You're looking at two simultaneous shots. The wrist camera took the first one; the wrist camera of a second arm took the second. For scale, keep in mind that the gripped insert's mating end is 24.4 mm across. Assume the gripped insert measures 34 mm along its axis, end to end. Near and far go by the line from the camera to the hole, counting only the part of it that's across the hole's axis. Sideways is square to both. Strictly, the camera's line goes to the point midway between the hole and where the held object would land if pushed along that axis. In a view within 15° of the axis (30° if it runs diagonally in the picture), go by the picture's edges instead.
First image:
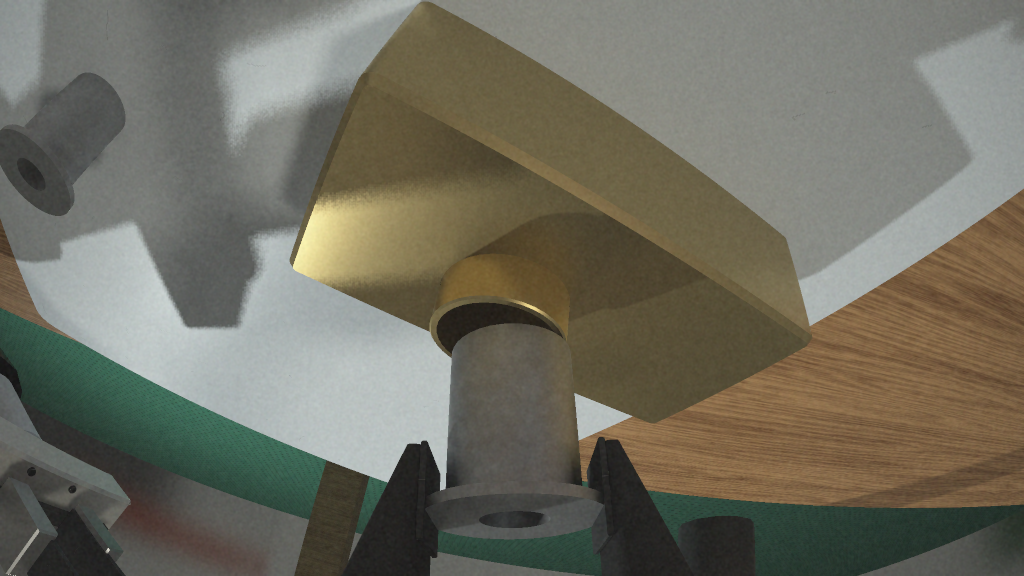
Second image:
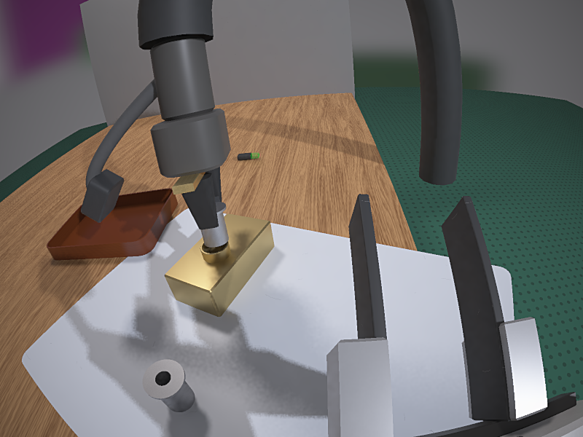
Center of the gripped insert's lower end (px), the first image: [511, 357]
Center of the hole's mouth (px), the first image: [496, 340]
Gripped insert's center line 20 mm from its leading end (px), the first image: [513, 448]
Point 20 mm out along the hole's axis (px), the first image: [480, 430]
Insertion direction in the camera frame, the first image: [0.13, -0.77, 0.63]
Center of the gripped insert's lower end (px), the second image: [216, 240]
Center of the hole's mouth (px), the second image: [214, 244]
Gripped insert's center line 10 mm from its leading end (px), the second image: [214, 231]
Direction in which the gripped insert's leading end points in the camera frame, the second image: [0.12, 0.90, 0.41]
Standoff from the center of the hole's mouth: 2.0 mm
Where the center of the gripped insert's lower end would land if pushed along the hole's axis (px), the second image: [217, 242]
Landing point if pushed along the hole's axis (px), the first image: [512, 349]
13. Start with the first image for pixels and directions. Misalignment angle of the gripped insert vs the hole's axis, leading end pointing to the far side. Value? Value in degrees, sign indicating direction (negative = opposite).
1
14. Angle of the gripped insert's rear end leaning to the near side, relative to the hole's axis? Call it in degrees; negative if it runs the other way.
1
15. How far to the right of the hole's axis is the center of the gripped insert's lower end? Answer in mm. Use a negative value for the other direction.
3.5
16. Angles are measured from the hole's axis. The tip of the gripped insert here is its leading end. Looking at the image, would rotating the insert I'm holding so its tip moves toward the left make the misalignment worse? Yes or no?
Yes
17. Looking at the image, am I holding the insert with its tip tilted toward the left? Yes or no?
Yes
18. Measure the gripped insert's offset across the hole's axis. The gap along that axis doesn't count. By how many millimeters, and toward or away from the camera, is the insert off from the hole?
2.4 mm away from the camera.
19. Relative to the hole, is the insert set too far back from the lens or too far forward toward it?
Too far back from the lens, 2.4 mm.
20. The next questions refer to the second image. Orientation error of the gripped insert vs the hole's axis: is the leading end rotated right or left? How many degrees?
2 deg left
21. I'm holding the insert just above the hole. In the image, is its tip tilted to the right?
No
